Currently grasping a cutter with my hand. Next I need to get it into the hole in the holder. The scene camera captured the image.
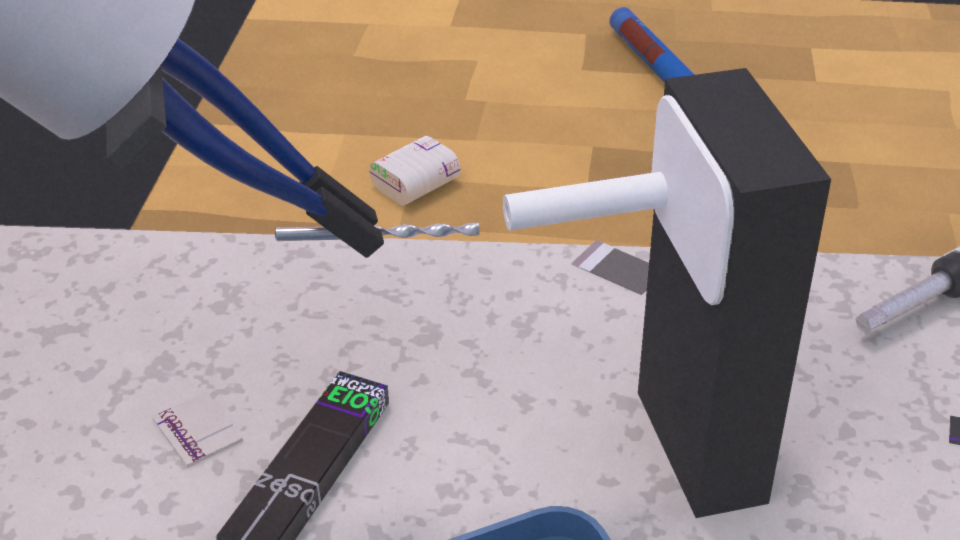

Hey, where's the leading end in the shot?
(479,229)
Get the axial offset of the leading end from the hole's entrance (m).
0.0088 m
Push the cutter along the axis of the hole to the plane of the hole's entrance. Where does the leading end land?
(504,225)
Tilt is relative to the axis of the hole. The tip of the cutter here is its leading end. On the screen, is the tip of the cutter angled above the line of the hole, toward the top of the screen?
No
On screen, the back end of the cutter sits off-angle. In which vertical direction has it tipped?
Up
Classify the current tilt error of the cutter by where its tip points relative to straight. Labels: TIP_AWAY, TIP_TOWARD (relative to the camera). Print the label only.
TIP_TOWARD
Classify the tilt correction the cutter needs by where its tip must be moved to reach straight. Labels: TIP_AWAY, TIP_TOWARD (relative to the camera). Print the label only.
TIP_AWAY
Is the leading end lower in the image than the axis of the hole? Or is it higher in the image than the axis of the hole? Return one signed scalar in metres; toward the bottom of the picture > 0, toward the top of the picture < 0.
0.0041
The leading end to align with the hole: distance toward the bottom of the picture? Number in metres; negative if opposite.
-0.0041
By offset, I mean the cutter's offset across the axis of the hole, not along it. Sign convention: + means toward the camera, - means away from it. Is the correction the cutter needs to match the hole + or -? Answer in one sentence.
The correction is +.
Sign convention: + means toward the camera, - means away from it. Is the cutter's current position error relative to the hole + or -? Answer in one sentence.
The error is -.
